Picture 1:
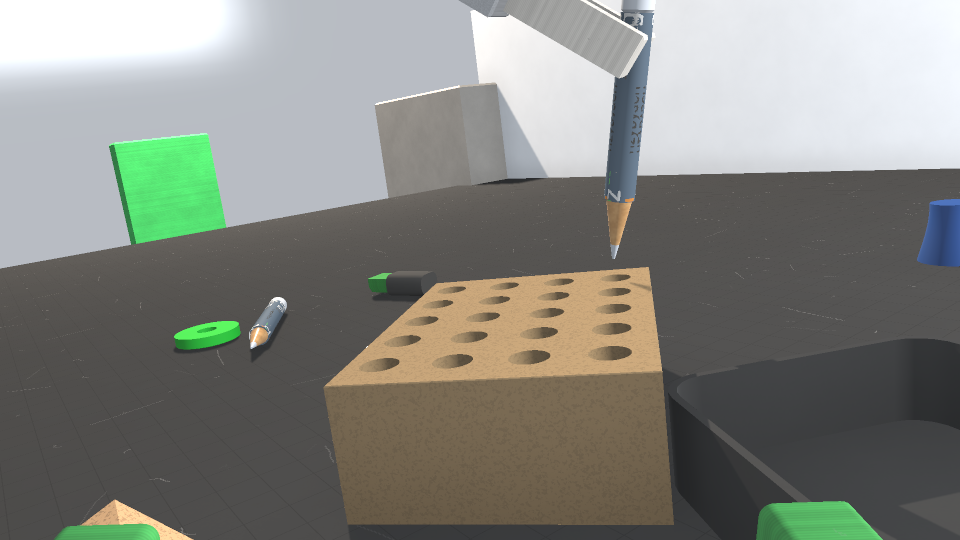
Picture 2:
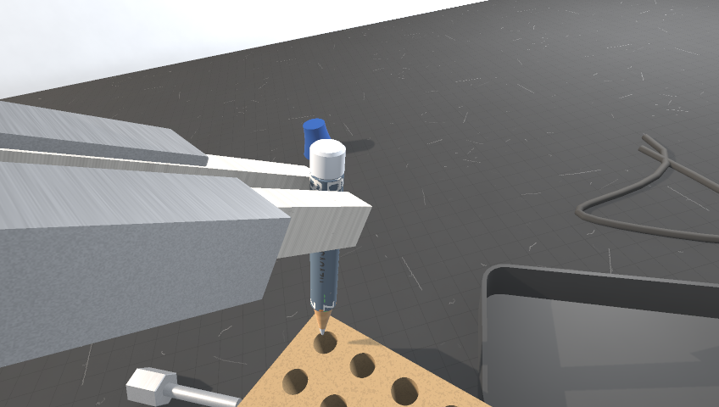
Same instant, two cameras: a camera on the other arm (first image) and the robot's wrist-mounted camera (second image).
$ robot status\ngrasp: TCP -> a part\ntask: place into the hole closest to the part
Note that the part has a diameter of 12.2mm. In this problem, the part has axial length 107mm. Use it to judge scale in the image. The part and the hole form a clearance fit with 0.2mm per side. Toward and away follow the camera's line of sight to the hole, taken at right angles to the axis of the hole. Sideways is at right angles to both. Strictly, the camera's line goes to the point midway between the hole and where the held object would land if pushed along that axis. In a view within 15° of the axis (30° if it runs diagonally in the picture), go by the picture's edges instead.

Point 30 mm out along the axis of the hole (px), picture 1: (609, 206)
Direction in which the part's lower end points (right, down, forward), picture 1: [-0.03, 0.94, 0.35]
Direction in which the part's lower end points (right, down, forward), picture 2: [-0.08, 0.80, 0.59]
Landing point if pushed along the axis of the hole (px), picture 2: (325, 342)
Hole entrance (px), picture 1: (615, 277)
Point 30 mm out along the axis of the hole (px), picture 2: (313, 309)
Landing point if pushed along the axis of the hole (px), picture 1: (615, 277)
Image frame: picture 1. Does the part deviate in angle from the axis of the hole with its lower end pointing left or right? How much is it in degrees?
10 deg left
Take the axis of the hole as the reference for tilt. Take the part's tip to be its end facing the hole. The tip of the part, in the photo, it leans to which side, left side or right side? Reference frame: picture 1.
left
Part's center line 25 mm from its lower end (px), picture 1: (619, 199)
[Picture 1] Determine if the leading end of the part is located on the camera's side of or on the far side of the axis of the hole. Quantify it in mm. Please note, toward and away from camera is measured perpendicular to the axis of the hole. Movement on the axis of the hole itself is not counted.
0 mm
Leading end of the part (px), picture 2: (322, 334)
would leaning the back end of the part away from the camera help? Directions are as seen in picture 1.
yes
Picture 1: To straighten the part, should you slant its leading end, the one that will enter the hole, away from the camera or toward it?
toward
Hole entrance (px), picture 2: (325, 342)
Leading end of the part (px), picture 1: (613, 258)
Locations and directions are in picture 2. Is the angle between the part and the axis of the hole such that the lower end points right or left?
Left
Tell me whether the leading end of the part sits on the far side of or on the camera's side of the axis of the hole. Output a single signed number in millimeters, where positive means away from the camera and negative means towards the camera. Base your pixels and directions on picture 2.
0
